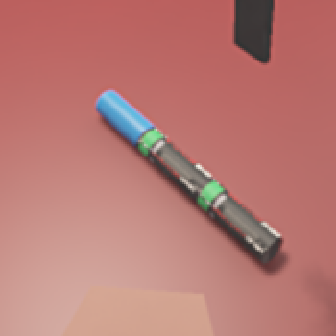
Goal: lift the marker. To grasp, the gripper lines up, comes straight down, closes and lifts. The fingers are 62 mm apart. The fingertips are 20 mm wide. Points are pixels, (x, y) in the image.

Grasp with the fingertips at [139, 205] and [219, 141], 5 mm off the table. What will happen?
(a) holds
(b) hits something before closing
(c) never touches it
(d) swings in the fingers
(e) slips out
a
